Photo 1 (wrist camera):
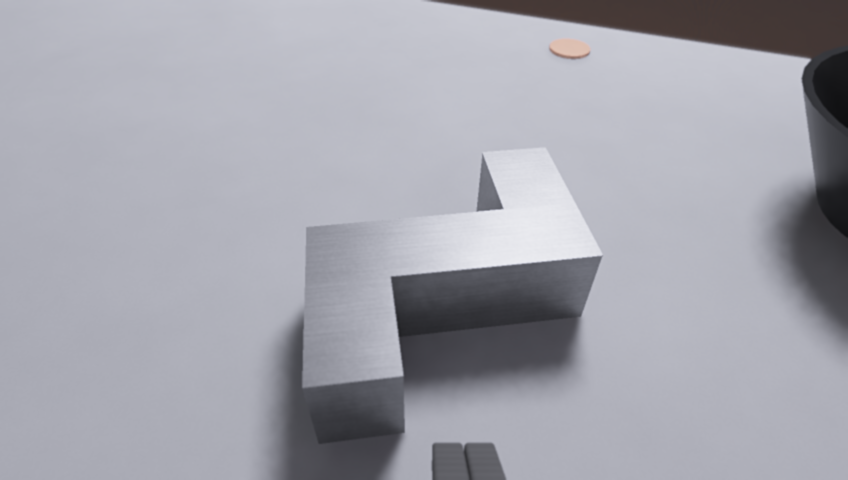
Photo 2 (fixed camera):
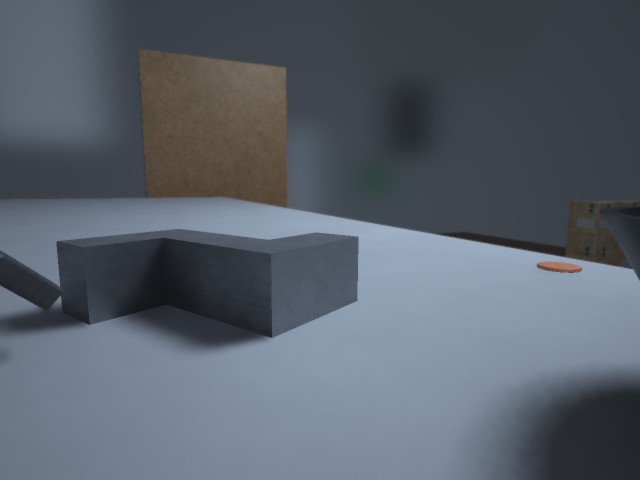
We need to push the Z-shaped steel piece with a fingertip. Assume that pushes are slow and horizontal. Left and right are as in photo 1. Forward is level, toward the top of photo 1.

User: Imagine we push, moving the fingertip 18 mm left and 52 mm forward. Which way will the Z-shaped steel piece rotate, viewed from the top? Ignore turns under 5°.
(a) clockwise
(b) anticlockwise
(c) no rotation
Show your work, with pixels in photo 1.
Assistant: The push goes from [463, 457] to [394, 283].
In photo 1, it goes mostly up.
The center of mass is at [449, 273]. Projected to the push's height, it's at [449, 268].
The push's line passes left of the center of mass.
Pushing up, left of the center of mass, turns it clockwise.
Answer: a
